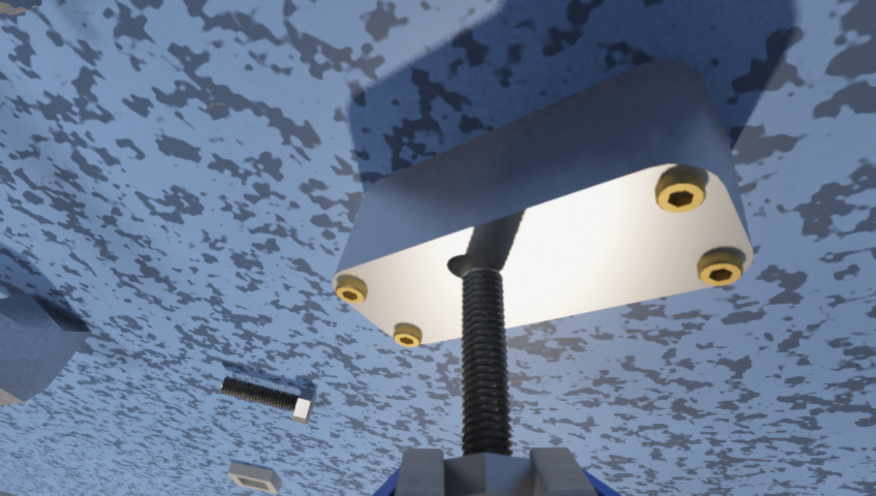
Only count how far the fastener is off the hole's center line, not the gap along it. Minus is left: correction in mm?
-3.0 mm
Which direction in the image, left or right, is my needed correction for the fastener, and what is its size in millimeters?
Left, 3.0 mm
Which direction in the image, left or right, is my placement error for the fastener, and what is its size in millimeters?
Right, 3.0 mm
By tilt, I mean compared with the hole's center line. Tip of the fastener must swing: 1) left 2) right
2
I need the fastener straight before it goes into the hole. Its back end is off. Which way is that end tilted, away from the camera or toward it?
Away from the camera.
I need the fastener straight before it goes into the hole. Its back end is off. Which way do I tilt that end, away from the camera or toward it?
Toward the camera.
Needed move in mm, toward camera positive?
-0.7 mm
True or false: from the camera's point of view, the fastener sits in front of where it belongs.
True
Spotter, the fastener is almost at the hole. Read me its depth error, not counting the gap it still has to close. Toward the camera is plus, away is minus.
+0.7 mm
